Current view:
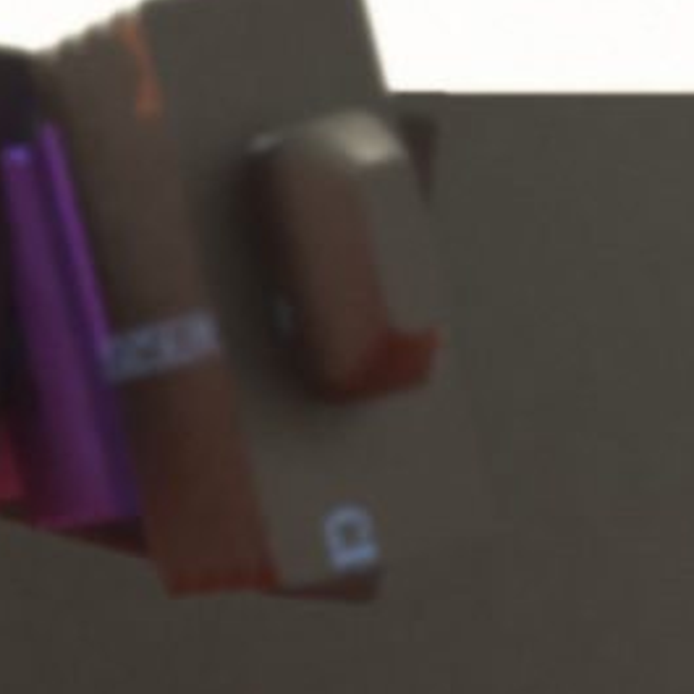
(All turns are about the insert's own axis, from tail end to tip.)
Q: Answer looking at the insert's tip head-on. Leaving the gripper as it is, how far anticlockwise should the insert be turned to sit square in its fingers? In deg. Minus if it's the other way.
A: -18.9

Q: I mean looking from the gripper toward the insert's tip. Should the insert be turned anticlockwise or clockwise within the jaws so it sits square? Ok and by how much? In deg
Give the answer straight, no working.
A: 18.9 deg anticlockwise
